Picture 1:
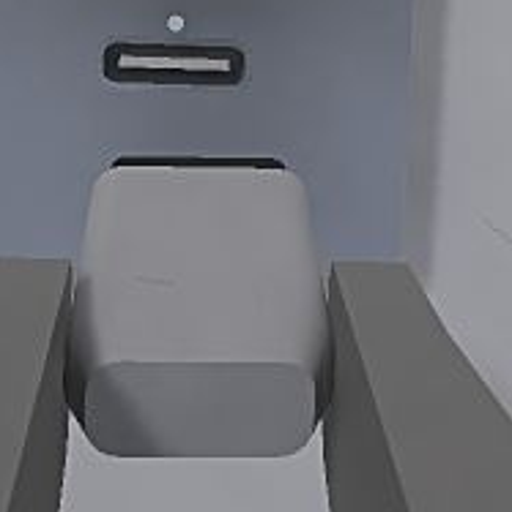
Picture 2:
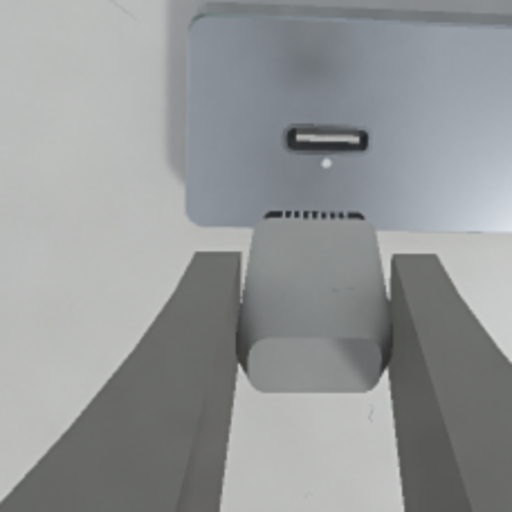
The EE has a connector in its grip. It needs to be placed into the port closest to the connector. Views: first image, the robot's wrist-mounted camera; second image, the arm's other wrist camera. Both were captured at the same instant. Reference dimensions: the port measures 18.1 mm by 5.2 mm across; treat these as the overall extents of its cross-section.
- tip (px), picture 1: [198, 177]
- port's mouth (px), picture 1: [174, 64]
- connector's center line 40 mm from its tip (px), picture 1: [200, 366]
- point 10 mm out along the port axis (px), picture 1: [172, 81]
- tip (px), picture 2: [314, 223]
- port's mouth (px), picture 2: [327, 139]
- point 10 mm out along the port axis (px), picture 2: [329, 156]
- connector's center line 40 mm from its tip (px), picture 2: [315, 339]
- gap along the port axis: 45.2 mm
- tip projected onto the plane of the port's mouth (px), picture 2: [312, 131]
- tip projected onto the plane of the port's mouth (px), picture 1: [201, 79]

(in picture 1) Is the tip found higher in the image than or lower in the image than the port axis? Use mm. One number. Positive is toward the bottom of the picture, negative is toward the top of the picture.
+2.0

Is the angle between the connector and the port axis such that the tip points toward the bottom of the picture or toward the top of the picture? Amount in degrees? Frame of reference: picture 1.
up, 4°

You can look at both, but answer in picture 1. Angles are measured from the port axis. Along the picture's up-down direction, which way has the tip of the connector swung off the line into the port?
Upward
